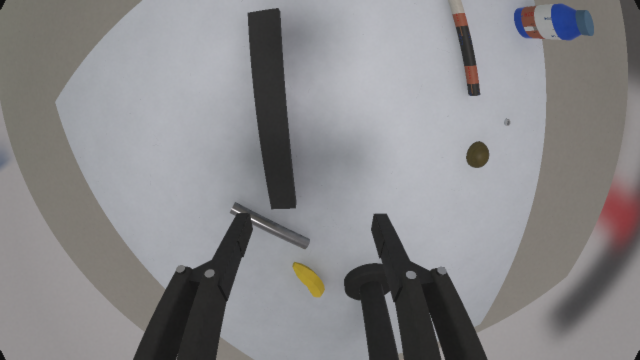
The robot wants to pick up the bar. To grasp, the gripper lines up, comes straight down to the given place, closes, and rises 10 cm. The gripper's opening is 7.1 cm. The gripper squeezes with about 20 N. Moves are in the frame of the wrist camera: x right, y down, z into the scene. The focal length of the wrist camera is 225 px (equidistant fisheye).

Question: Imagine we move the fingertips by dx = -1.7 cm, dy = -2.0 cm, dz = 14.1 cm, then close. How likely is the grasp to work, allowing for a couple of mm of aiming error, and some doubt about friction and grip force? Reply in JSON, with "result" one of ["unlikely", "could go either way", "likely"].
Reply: {"result": "unlikely"}
